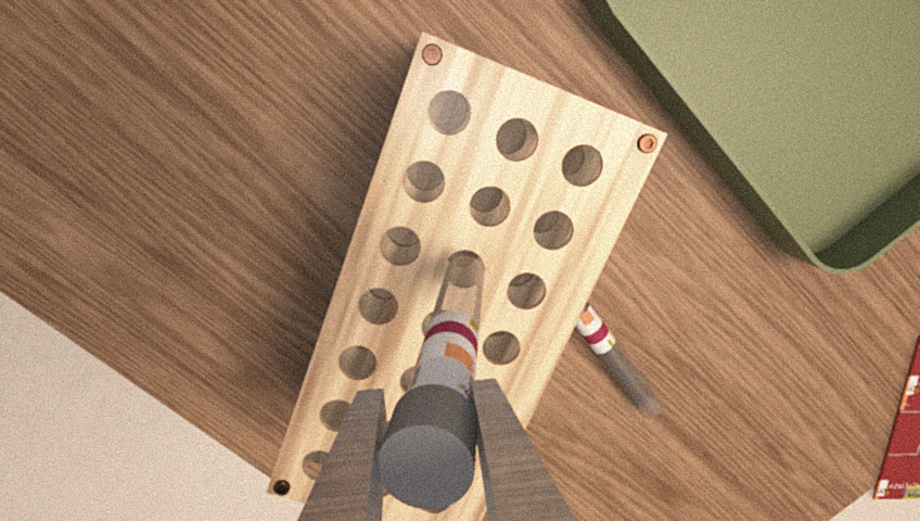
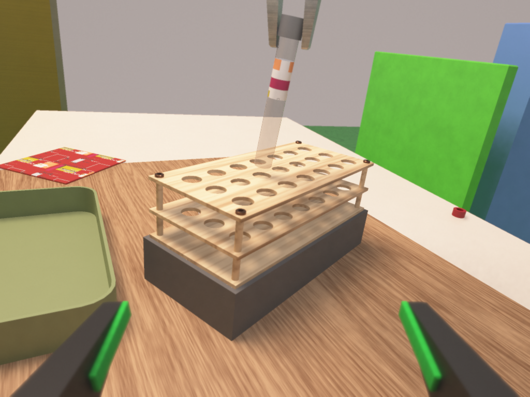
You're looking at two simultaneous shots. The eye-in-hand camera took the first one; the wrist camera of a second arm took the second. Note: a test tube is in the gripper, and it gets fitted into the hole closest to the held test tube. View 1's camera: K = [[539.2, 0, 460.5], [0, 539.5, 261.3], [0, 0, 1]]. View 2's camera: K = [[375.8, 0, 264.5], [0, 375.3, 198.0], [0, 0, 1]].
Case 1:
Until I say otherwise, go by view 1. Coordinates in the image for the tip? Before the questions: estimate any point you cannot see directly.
(465, 273)
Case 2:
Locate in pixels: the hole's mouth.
(464, 269)
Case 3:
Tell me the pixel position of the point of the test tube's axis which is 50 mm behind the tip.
(453, 330)
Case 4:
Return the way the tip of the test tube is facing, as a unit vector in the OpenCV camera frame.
[0.07, -0.28, 0.96]
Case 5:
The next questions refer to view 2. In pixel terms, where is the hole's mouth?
(261, 175)
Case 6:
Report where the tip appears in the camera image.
(262, 165)
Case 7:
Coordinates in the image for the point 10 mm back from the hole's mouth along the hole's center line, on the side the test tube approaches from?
(263, 163)
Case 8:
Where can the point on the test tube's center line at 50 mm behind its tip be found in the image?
(275, 102)
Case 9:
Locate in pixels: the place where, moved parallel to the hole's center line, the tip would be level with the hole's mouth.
(261, 175)
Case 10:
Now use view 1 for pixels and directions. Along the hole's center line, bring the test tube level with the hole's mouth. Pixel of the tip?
(464, 266)
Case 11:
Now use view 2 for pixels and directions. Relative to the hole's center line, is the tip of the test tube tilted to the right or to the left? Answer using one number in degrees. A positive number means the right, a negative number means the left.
-5.6
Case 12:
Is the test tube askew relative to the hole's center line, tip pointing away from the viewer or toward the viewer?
Away
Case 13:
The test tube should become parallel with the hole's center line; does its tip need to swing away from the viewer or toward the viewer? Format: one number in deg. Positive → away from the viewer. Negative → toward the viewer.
-2.5
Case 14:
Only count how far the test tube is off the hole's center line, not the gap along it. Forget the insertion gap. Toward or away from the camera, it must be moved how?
Away from the camera
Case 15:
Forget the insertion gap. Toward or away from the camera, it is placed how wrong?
Too much toward the camera
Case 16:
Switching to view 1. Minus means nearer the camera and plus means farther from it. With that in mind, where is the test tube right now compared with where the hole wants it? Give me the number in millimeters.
-1.0 mm
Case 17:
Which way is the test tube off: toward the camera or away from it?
Toward the camera, 1.0 mm.
